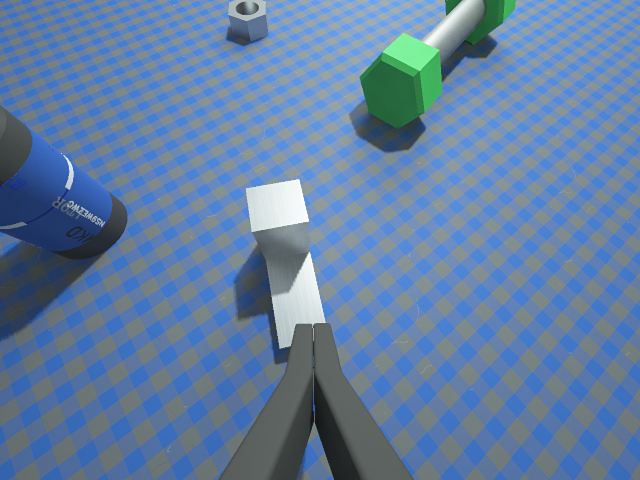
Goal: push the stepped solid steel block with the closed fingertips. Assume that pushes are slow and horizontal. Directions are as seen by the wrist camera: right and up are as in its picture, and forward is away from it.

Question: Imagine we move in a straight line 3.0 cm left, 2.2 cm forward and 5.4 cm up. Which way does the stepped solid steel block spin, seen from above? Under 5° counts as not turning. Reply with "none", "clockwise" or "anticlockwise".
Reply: clockwise
